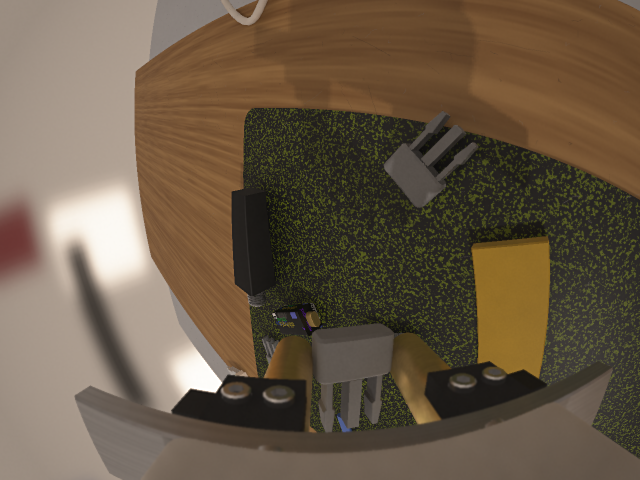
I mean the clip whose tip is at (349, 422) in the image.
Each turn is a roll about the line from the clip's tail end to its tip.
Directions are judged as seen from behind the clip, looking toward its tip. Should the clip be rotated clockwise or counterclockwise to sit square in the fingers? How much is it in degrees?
13.8° clockwise
